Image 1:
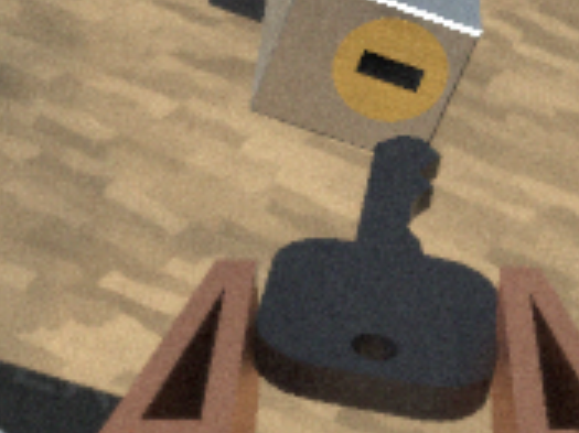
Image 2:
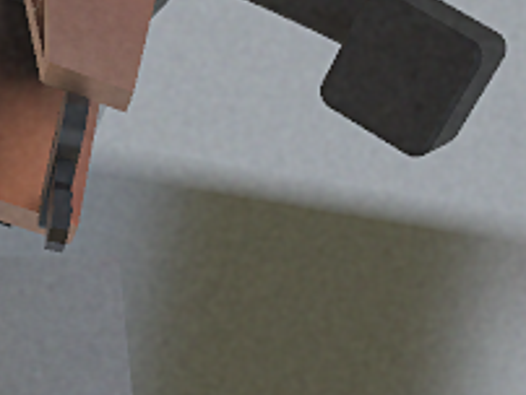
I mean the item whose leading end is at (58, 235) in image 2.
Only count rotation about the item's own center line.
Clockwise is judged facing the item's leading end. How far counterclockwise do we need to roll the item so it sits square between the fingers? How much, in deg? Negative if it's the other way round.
-8
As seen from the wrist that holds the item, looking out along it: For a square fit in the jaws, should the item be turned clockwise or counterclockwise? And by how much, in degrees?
8° counterclockwise
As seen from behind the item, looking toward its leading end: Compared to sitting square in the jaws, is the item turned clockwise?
yes
